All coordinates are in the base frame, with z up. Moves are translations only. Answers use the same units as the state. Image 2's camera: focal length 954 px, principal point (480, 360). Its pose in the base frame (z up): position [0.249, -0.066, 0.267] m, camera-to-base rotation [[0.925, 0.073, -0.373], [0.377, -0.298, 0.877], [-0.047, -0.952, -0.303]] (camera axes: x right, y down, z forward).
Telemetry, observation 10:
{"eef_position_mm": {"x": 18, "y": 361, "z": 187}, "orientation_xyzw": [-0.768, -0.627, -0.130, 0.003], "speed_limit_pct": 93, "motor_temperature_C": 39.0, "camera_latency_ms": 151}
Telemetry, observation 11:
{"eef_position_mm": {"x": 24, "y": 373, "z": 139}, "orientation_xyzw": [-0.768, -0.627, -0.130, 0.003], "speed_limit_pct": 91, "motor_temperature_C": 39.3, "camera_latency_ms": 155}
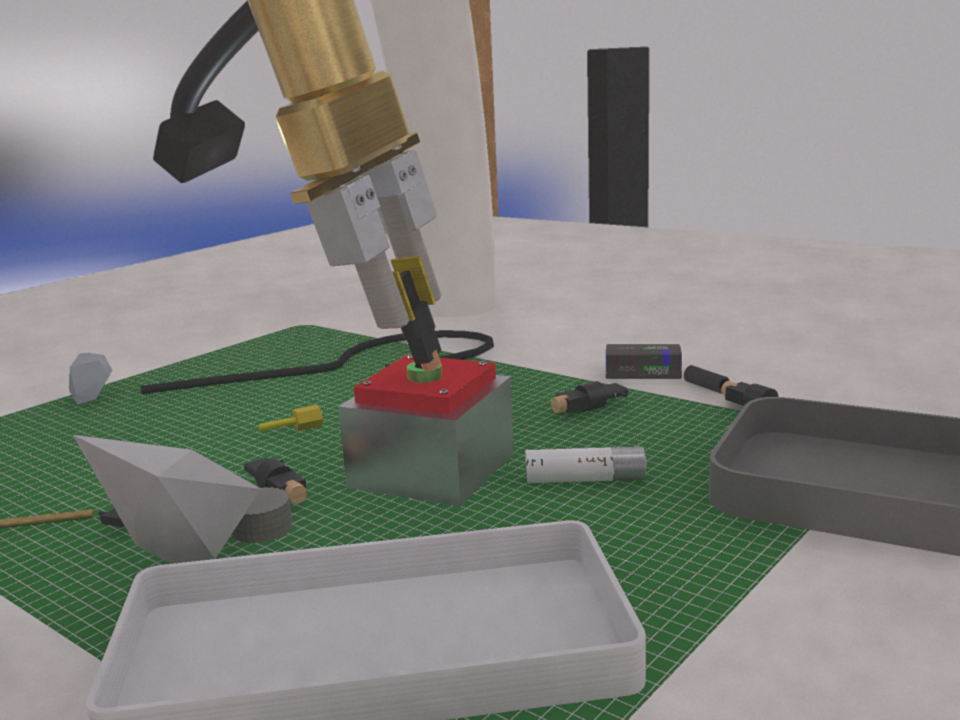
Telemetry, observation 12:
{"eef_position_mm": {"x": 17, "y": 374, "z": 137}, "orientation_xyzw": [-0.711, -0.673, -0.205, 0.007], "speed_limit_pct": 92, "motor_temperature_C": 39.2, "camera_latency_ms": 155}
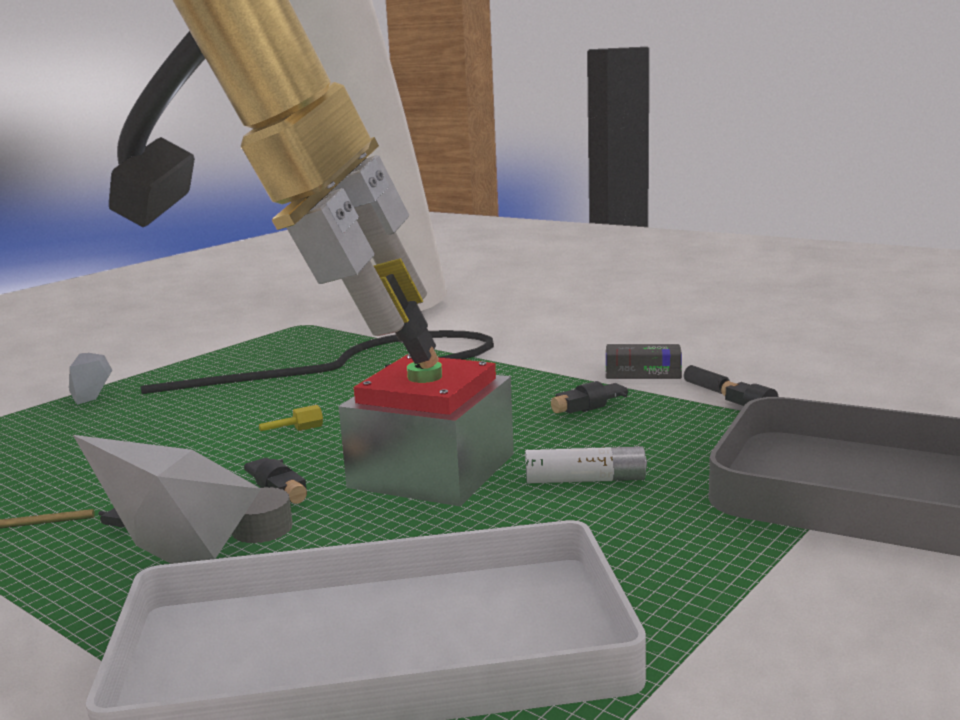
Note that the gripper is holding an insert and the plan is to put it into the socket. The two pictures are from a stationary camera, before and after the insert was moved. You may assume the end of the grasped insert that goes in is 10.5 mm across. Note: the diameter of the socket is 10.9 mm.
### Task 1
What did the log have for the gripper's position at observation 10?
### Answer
{"x": 18, "y": 361, "z": 187}

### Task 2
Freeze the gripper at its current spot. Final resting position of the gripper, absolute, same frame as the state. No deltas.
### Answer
{"x": 17, "y": 374, "z": 137}

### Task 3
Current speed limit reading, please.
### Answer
92%
